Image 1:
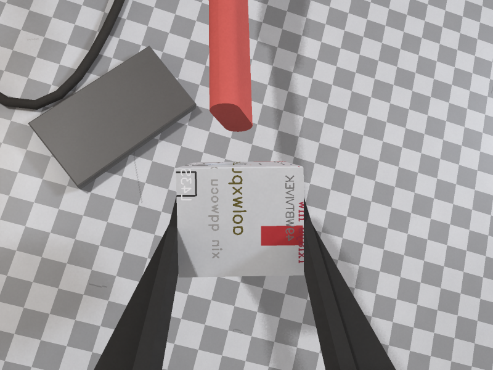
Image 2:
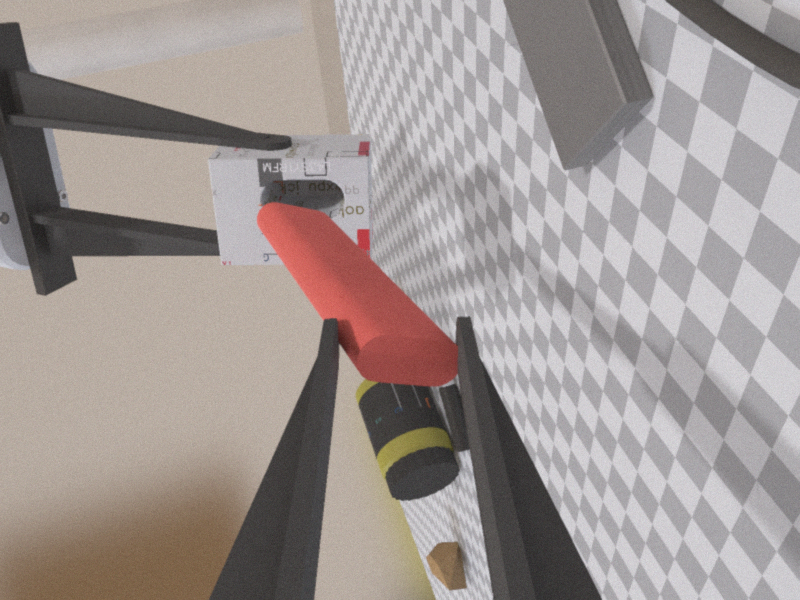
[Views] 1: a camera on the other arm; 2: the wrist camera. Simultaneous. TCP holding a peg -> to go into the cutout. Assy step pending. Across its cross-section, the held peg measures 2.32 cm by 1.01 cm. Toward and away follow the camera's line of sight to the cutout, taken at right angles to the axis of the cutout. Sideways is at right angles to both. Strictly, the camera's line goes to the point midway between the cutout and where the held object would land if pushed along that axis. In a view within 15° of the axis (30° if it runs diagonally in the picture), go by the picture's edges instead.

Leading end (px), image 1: (231, 118)
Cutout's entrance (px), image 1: (226, 163)
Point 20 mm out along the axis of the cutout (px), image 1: (225, 104)
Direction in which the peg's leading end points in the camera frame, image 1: [0.03, 0.96, -0.29]
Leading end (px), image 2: (294, 222)
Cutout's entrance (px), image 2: (303, 200)
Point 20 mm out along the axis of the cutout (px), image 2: (295, 221)
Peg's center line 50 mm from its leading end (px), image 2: (348, 286)
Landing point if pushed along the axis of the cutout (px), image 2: (300, 206)
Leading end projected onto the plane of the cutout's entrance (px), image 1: (232, 163)
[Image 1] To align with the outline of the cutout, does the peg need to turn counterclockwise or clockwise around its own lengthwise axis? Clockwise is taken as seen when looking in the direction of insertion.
Counterclockwise
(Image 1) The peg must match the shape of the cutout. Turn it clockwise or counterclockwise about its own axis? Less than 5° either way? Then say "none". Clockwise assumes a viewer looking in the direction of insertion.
Counterclockwise
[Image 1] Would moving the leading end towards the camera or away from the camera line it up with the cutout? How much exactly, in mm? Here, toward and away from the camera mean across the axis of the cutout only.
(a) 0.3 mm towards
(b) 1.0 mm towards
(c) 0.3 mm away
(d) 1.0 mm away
d
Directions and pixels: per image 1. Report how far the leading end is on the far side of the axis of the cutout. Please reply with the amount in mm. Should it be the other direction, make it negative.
-1.0
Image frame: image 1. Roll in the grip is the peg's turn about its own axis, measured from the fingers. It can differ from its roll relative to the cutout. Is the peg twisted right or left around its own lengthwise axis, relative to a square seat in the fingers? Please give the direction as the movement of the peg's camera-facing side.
Left
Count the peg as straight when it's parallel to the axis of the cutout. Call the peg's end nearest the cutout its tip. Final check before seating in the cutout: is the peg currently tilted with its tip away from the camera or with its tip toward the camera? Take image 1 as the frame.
It is tilted with its tip 21° toward the camera.
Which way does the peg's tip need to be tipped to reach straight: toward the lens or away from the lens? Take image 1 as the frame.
Away from the lens, by 21°.
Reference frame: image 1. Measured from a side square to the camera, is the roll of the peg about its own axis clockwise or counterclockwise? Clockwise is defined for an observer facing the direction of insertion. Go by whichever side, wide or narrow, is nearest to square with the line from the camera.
Clockwise
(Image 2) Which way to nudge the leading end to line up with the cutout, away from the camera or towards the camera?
Towards
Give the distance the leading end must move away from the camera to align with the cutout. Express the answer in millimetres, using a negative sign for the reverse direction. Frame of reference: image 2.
-2.3
